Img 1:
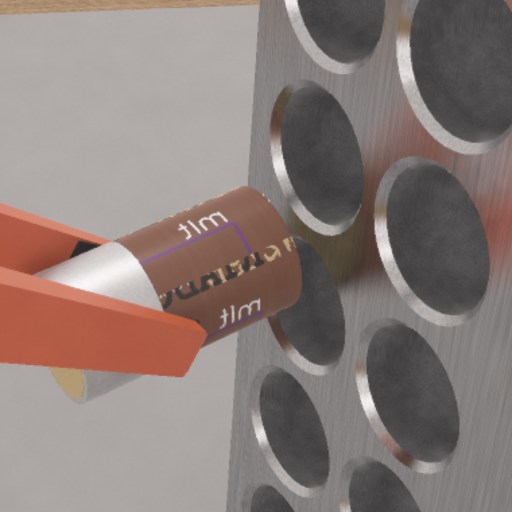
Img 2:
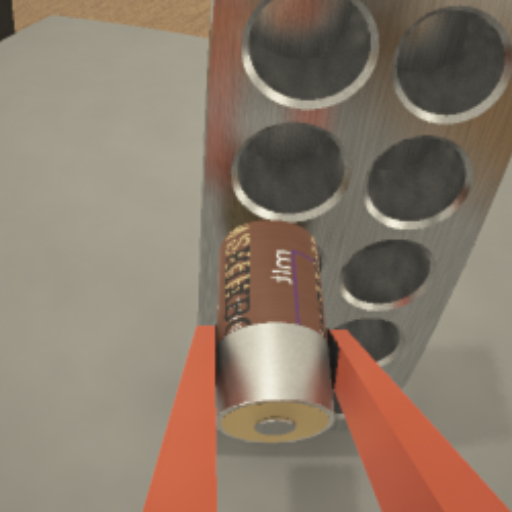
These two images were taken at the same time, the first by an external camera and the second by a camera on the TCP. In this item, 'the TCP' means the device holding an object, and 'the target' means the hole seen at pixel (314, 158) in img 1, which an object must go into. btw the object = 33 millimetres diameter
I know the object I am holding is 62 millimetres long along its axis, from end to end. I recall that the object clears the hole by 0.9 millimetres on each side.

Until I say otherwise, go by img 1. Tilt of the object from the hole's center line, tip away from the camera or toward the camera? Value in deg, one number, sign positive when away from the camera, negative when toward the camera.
-4
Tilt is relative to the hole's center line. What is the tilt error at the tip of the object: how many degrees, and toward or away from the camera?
4° toward the camera
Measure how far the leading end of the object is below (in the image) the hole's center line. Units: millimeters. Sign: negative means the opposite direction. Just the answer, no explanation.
+18
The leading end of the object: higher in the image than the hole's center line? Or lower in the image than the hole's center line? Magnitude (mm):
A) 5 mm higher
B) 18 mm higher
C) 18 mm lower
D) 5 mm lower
C
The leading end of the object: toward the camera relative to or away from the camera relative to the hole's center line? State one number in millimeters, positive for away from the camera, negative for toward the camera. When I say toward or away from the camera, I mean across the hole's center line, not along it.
+19
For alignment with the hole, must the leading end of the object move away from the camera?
no
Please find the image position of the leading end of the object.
[265, 246]
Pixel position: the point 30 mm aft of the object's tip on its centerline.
[164, 291]
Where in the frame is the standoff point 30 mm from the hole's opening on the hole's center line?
[210, 186]
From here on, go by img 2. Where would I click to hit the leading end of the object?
[268, 252]
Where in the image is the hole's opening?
[291, 175]
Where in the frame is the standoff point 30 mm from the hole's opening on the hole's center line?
[299, 236]
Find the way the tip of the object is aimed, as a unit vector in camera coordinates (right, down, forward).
[-0.01, -0.77, 0.64]
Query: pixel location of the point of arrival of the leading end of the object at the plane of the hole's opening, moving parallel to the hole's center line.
[267, 234]
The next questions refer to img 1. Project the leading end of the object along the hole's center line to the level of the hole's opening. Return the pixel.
[294, 237]
